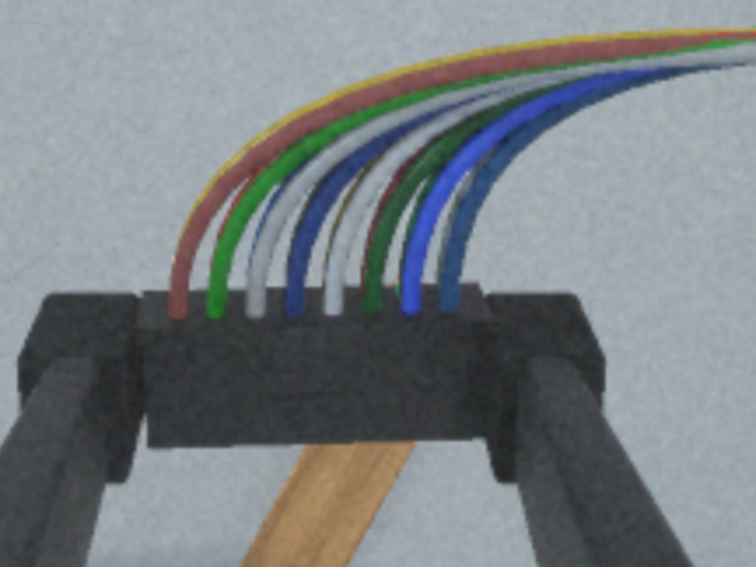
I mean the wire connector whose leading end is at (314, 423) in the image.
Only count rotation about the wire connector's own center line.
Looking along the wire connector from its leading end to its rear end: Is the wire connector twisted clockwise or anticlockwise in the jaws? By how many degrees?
2° clockwise
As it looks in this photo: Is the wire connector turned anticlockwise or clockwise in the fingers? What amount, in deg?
2° anticlockwise
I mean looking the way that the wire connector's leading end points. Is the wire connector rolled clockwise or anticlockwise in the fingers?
Anticlockwise
